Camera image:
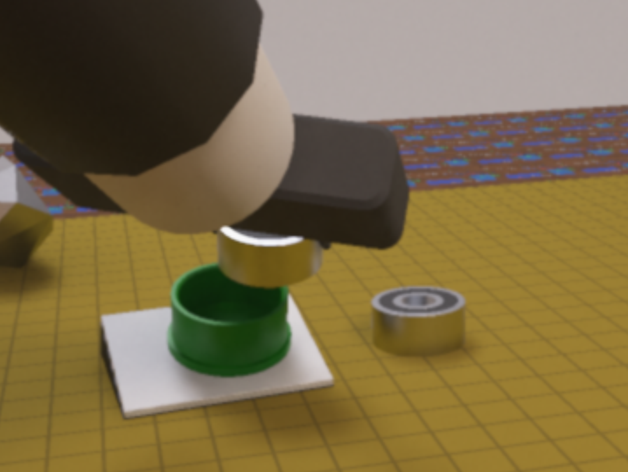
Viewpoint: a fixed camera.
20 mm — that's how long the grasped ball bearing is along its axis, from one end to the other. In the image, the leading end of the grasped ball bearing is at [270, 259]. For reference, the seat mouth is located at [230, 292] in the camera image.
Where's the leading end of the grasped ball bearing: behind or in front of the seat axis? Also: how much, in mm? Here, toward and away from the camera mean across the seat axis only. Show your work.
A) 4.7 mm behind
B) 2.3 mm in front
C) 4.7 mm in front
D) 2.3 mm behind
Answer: Leading end at [270, 259], seat at [230, 292]
Gap along the axis ≈ 19.9 mm
Pushed straight in, it lands at [269, 298]
Its miss has a component of 5.8 px toward the viewer
Scale that way ≈ 1.23 px/mm
Offset = 5.8 / 1.23 = 4.7 mm
So: C

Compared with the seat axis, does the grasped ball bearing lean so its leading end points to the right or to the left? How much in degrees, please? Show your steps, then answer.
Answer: Leading end at [270, 259]
10 mm back along its center line: [270, 239]
If it were straight, that would be at [270, 239]
The difference has a component of 0.6 px to the left
At about 2.34 px/mm, that's 0.6 / 2.34 = 0.3 mm
Its back end leans asin(0.3 / 10) = 2° that way, so its leading end points to the right
So: 2° right

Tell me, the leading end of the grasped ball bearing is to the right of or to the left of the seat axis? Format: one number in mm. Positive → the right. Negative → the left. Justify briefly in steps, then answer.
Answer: Leading end at [270, 259], seat at [230, 292]
Gap along the axis ≈ 19.9 mm
Pushed straight in, it lands at [269, 298]
Its miss has a component of 39.0 px to the right
Scale that way ≈ 2.28 px/mm
Offset = 39.0 / 2.28 = 17.1 mm
So: 17.1

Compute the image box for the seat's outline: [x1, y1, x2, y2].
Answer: [177, 265, 281, 320]

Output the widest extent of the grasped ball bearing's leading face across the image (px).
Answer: 104

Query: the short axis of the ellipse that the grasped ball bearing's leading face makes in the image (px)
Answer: 53

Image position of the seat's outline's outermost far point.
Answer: [231, 265]

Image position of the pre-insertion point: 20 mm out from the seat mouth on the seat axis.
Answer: [230, 253]

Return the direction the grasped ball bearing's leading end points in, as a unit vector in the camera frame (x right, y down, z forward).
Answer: [-0.05, 0.89, 0.46]
